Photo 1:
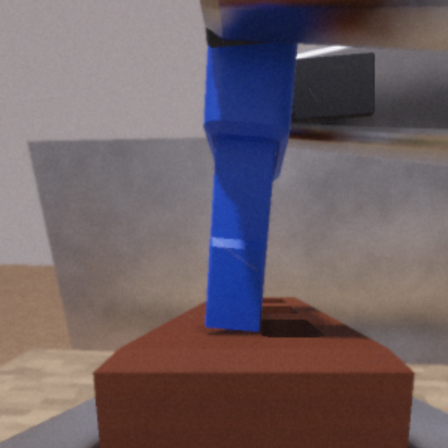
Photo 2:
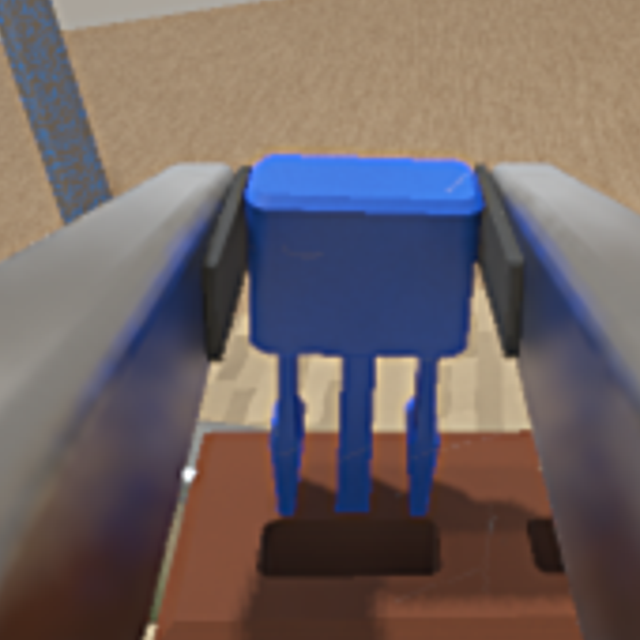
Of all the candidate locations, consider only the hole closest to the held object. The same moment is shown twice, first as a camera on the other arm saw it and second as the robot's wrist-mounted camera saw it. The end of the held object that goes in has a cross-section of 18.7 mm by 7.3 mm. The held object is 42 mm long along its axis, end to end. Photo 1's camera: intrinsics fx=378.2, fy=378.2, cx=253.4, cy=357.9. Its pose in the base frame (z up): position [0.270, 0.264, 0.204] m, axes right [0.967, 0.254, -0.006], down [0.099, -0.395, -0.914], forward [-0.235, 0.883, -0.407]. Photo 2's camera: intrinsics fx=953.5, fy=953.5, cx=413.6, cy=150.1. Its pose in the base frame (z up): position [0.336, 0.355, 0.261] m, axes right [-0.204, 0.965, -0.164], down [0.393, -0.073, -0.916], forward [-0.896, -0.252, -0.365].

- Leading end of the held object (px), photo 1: (235, 322)
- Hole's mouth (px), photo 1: (287, 326)
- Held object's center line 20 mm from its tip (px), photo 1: (245, 184)
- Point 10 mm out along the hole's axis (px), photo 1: (289, 259)
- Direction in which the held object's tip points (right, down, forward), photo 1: [-0.08, 0.98, 0.20]
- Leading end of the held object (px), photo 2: (352, 491)
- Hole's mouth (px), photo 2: (350, 547)
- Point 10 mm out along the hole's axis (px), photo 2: (351, 473)
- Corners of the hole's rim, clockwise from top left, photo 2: (262, 519), (437, 518), (443, 575), (254, 578)
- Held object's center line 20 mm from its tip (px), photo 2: (358, 353)
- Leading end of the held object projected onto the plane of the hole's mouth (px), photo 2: (352, 495)
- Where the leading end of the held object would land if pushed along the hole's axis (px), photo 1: (235, 326)
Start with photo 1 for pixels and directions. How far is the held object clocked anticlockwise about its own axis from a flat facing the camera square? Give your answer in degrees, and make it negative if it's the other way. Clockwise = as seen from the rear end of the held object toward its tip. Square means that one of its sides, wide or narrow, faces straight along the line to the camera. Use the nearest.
-2
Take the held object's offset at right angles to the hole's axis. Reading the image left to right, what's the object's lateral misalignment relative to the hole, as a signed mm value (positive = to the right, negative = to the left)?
-8 mm
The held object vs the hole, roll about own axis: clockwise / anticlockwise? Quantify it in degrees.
0°
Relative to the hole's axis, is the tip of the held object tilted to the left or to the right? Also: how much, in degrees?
Left, 5°
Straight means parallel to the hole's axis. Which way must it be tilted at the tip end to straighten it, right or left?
right
